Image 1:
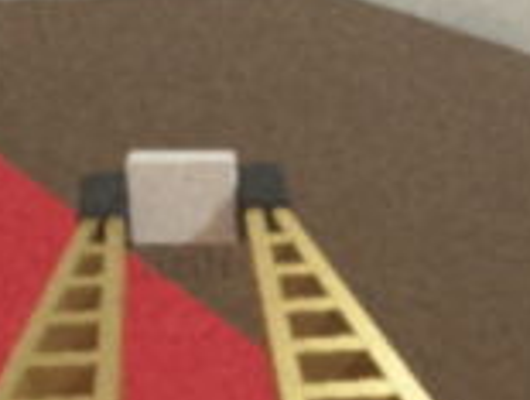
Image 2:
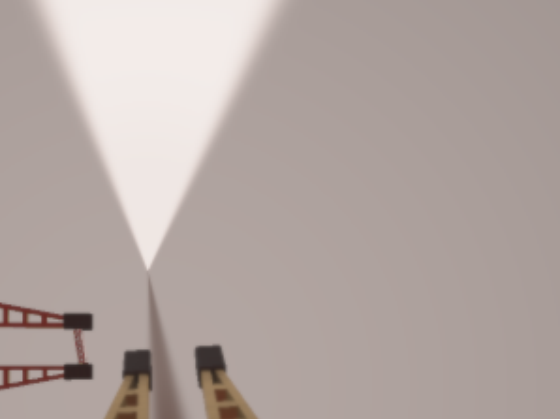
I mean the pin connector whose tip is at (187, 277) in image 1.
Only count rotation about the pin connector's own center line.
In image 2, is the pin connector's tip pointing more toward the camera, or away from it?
toward
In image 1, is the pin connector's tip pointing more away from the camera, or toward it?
away
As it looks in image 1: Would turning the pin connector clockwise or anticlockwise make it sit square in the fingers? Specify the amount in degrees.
9° anticlockwise
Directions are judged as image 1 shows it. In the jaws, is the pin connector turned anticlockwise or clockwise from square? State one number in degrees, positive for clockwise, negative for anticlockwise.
9
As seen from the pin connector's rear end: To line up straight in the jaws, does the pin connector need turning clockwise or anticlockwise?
anticlockwise
